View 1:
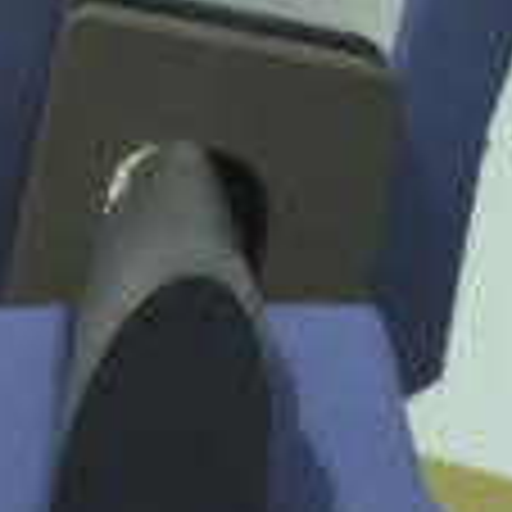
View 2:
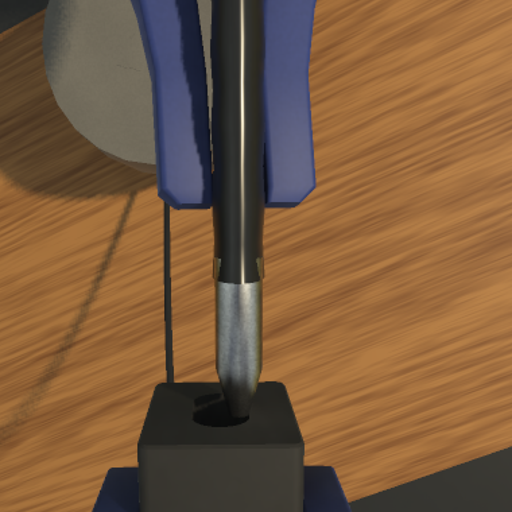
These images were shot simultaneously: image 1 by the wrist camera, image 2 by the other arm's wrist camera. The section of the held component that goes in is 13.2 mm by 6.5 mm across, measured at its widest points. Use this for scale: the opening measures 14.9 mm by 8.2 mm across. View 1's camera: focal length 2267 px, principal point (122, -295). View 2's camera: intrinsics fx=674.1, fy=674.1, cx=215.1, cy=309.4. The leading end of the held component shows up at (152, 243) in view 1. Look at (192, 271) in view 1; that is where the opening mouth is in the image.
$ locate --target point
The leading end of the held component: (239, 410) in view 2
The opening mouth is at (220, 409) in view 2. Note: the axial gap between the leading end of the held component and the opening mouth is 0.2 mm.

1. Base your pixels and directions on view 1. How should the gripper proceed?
Move the held component 2.4 mm right and 1.7 mm toward the bottom of the picture. Then guide it straight in.

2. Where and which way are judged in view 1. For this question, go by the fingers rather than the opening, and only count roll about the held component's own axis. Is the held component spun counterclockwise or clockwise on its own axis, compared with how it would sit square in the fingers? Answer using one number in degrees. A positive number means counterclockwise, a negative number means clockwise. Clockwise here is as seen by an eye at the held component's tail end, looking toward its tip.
-13
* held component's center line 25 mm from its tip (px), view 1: (153, 309)
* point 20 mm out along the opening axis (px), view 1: (200, 326)
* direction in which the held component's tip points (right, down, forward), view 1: [0.01, 0.11, 0.99]
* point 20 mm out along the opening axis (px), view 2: (219, 272)
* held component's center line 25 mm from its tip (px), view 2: (238, 236)
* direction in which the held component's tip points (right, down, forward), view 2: [0.01, 0.98, 0.18]
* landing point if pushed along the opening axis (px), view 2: (239, 411)
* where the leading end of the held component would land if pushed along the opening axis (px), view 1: (152, 243)

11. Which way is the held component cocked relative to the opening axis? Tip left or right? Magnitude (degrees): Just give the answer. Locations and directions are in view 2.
0 degrees
